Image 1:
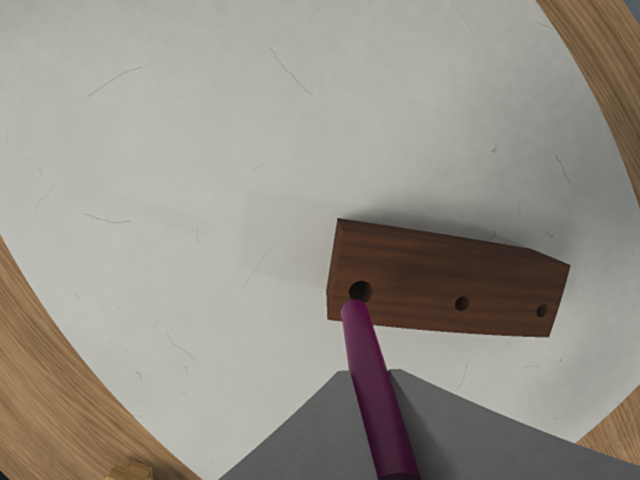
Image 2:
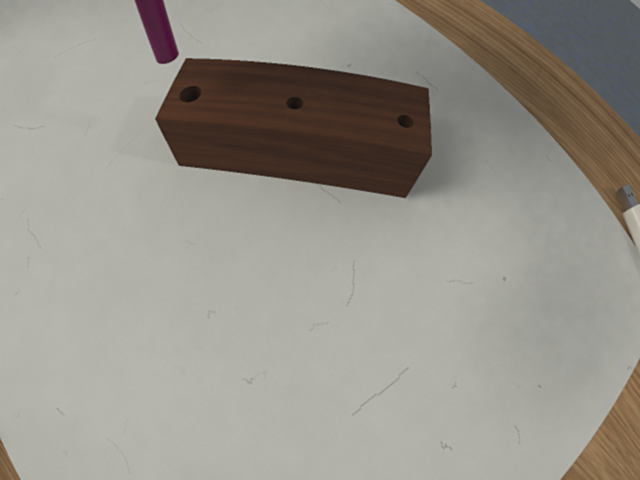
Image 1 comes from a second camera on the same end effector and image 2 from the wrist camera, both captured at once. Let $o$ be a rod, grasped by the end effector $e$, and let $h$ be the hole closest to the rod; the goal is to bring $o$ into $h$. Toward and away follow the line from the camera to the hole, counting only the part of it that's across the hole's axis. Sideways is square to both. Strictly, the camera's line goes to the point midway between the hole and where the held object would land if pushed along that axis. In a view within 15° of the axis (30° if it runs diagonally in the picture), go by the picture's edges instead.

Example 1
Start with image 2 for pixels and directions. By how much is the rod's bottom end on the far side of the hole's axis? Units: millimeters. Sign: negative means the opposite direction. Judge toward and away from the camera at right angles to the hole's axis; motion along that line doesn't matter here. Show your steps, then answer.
Image 2: tip at [167, 56], hole at [190, 93]
Image 1: tip at [354, 312], hole at [360, 292]
Let g be the gap along the axis, d the offset away from image 2's camera, and s the offset to the right in image 2
s ≈ -3.1 mm
In image 2 it looks 13.6 mm out along the axis: 0.73 g + 0.68 d + 0.01 s = 13.6
In image 1 it looks 4.6 mm out along the axis: 0.35 g - 0.93 d - 0.1 s = 4.6
Solving: g = 17.0 mm, d = 1.8 mm
So: +1.8
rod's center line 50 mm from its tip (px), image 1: [383, 443]
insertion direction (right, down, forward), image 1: [0.00, -0.19, 0.98]
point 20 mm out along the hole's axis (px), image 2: [175, 48]
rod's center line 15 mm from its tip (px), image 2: [154, 16]
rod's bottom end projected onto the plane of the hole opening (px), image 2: [180, 93]
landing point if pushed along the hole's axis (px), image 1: [349, 291]

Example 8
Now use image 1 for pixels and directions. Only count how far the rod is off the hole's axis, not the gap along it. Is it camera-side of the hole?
Yes.

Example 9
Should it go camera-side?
No.
